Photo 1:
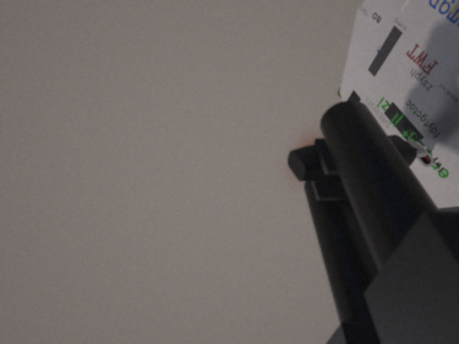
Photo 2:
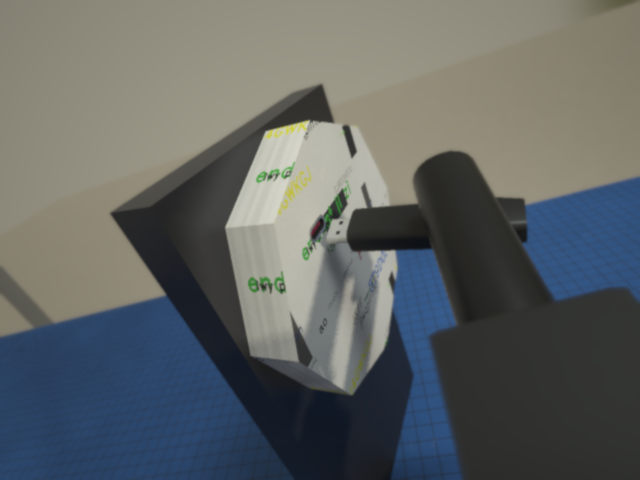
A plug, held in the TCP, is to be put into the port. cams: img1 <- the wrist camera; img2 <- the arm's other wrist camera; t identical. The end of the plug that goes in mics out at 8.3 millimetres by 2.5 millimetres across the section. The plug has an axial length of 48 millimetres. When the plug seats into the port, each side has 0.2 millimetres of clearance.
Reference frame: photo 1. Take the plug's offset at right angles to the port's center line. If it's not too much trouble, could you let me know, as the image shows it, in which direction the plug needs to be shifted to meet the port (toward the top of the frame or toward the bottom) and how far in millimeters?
Toward the bottom of the frame, 2.3 mm
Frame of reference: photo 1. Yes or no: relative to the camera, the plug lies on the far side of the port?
No
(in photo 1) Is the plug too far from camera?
No
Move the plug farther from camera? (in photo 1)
Yes
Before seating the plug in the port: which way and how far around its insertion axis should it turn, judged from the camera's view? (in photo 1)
clockwise 14°
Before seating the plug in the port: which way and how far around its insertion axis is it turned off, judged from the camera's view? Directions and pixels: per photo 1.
counterclockwise 14°
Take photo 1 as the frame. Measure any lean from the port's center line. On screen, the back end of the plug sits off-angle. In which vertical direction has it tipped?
Up
